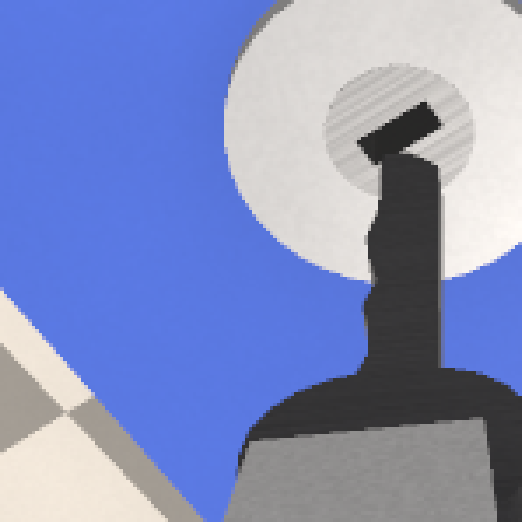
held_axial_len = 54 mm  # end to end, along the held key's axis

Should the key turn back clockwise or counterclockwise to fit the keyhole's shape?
counterclockwise

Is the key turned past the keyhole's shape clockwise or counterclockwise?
clockwise

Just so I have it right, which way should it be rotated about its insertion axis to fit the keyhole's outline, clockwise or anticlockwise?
Anticlockwise
